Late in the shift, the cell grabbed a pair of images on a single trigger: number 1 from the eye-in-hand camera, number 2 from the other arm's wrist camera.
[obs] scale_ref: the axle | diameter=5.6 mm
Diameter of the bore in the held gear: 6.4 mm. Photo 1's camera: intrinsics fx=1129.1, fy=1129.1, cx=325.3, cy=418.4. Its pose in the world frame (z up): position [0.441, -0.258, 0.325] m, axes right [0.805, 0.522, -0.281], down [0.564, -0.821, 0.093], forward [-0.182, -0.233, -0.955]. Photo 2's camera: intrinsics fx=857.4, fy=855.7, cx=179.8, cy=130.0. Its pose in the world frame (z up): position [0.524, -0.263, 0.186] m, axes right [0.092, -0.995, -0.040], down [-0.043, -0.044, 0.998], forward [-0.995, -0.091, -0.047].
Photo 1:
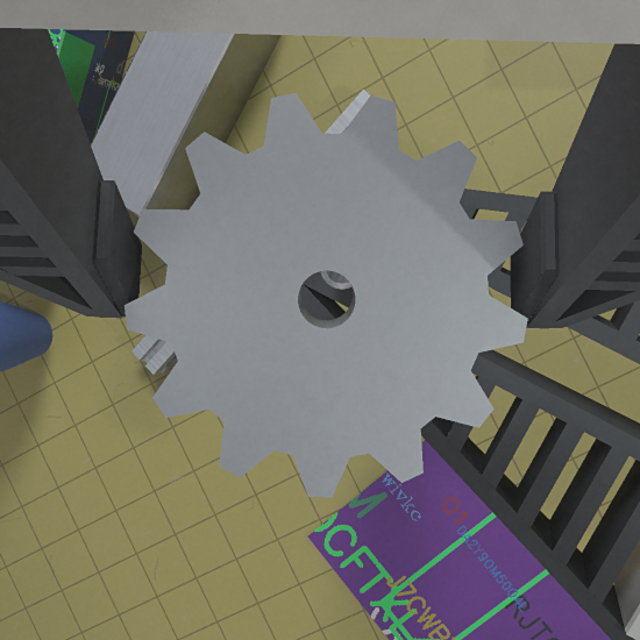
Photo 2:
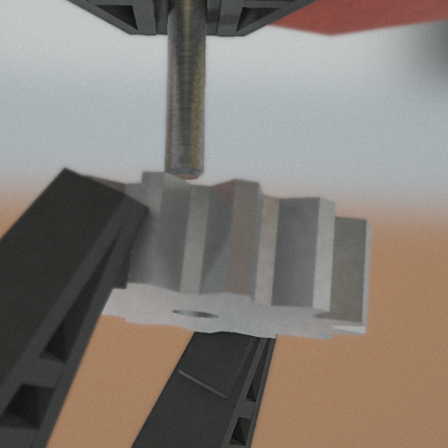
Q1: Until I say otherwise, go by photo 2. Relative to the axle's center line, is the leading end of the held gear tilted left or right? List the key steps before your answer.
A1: Leading end at (205, 219)
10 mm back along its center line: (197, 292)
If it were straight, that would be at (204, 293)
The difference has a component of 7.1 px left
At about 7.49 px/mm, that's 7.1 / 7.49 = 0.9 mm
Its back end leans asin(0.9 / 10) = 5° that way, so its leading end points right
So: Right
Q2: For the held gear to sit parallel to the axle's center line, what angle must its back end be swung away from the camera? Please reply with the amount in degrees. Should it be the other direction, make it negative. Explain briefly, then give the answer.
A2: If it were straight, the held gear would be seen about 81° from end-on
It's seen about 77° from end-on
Its back end leans 81 - 77 = 4° closer to the camera, so its leading end points farther from the camera
So: 4
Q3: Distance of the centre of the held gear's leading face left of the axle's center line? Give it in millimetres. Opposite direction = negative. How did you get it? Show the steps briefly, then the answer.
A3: Leading end at (205, 219), axle at (184, 177)
Gap along the axis ≈ 5.9 mm
Pushed straight on, it lands at (206, 177)
Its miss has a component of 22.0 px right
Scale that way ≈ 7.21 px/mm
Offset = 22.0 / 7.21 = 3.1 mm
So: -3.1
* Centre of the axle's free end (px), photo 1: (341, 267)
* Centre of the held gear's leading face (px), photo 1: (326, 294)
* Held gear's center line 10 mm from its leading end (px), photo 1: (326, 298)
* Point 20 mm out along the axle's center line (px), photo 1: (325, 282)
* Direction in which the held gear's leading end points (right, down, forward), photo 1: [0.00, -0.16, 0.99]
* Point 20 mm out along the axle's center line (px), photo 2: (181, 324)
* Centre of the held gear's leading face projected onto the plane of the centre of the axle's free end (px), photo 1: (331, 289)
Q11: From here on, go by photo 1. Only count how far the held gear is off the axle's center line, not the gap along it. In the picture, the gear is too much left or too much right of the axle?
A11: Too much left
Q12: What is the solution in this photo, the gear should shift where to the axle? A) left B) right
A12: B
